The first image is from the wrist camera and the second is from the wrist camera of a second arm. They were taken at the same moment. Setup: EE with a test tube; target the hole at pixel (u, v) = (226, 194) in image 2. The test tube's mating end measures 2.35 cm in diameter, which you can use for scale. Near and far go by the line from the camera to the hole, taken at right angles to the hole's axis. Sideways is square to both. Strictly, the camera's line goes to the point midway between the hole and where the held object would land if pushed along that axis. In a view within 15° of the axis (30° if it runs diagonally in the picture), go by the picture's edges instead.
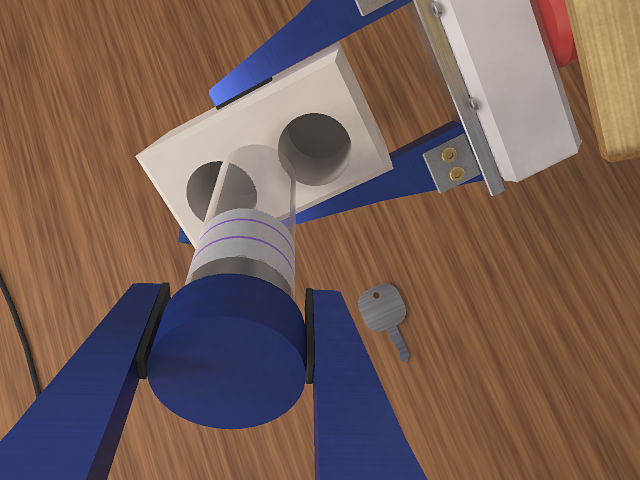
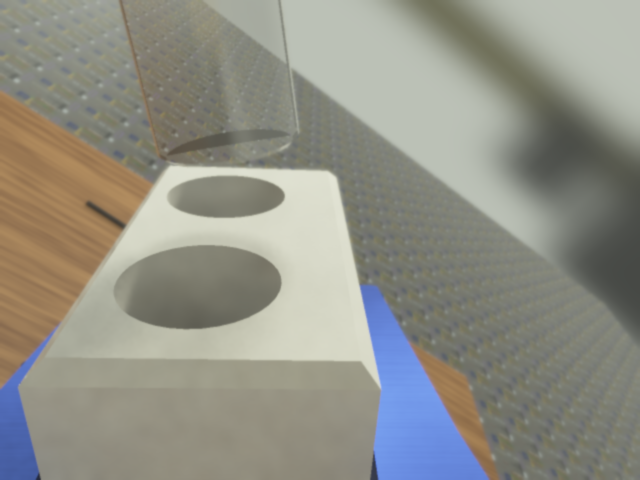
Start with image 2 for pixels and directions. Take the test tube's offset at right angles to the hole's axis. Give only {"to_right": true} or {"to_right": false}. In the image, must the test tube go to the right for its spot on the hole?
{"to_right": false}
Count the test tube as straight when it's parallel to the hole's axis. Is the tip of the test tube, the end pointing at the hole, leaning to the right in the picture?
Yes
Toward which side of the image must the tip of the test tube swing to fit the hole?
Left
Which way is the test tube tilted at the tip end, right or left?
Right
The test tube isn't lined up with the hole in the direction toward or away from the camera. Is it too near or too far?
Too near
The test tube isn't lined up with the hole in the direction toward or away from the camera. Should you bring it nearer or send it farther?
Farther
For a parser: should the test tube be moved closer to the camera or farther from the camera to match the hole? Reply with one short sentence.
It should be moved farther from the camera.
